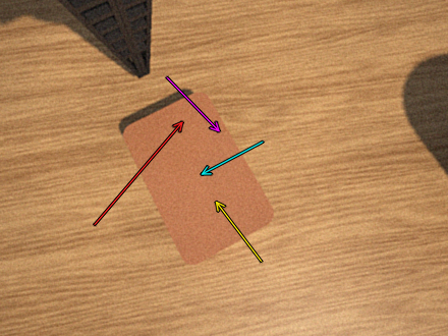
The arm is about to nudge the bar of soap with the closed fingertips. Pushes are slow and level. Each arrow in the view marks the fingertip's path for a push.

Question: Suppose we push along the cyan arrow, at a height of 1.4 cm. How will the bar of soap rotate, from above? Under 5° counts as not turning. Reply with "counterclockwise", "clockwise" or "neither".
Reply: neither
